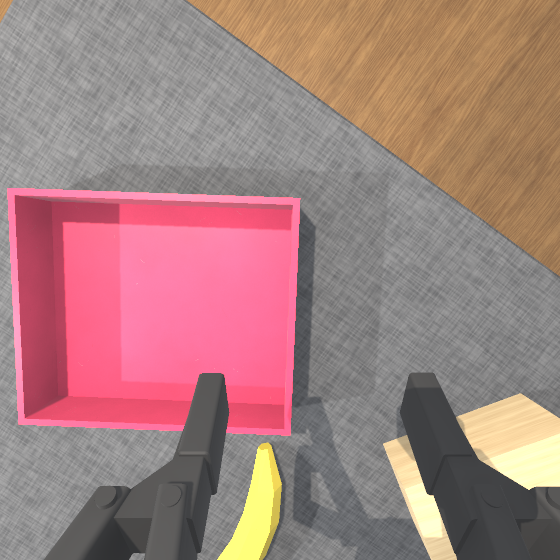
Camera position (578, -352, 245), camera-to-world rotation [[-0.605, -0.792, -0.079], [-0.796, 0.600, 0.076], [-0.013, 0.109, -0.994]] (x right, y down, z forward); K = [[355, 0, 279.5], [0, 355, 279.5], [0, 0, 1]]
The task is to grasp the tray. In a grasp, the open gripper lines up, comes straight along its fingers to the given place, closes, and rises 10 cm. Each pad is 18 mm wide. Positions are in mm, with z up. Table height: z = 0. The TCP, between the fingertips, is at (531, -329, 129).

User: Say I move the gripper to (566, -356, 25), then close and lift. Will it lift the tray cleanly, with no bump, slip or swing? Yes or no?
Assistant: Yes

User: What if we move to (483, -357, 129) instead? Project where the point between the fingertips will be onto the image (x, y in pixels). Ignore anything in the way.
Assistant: (463, 451)

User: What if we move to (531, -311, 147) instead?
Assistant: (270, 456)

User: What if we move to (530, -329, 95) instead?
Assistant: (308, 361)

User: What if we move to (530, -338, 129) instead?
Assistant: (338, 378)
